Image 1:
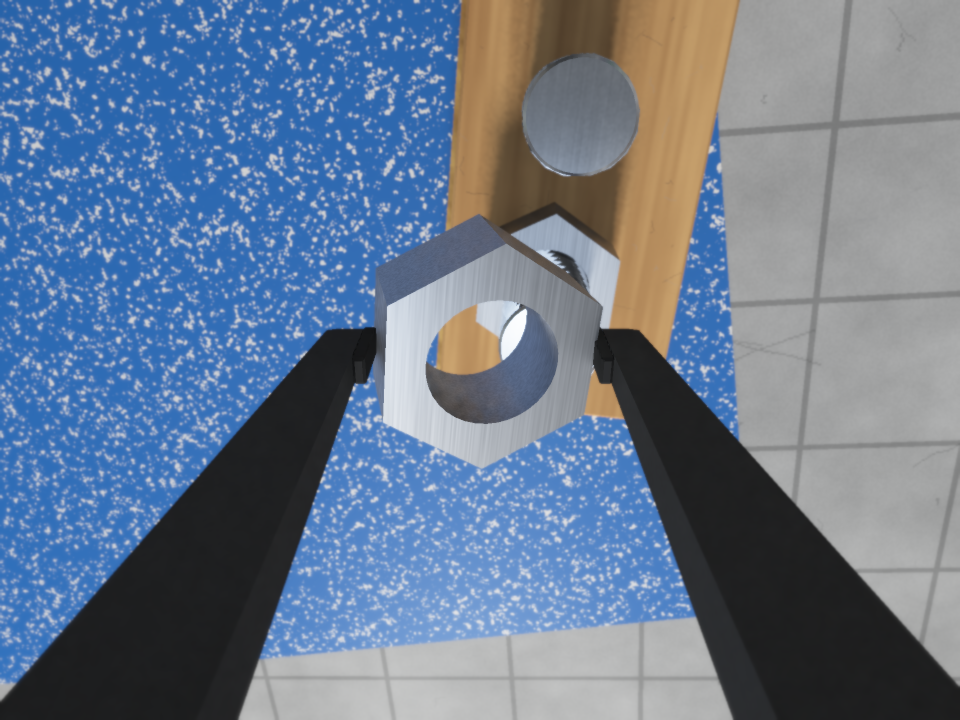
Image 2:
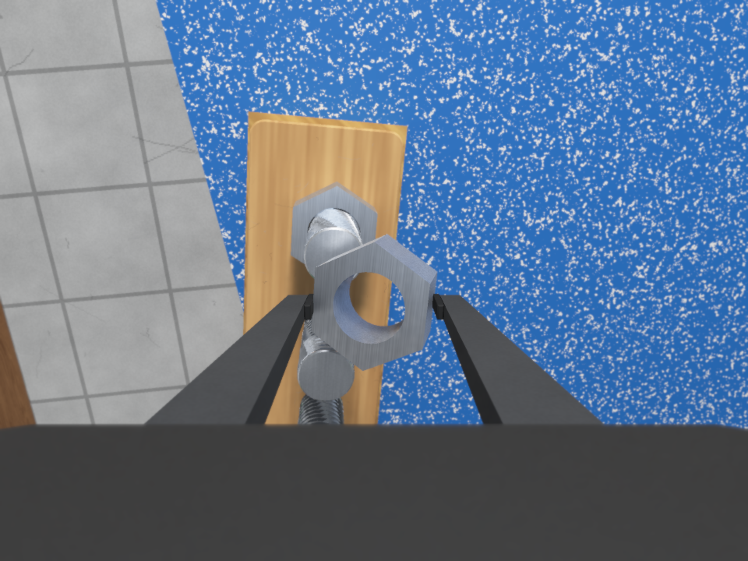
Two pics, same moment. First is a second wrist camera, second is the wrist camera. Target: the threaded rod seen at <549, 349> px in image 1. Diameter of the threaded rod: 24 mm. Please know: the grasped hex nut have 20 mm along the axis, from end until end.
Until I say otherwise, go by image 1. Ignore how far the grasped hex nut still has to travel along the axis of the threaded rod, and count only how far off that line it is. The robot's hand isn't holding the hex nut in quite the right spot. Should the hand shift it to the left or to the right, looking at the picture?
It should shift it to the right.
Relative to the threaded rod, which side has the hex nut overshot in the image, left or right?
Left
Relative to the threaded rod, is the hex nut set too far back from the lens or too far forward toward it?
Too far forward toward the lens, 10 mm.
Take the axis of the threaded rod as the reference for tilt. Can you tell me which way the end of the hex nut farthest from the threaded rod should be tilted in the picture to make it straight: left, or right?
Left
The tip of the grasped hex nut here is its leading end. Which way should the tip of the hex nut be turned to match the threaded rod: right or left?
Right
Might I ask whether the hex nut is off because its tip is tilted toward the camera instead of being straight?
Yes
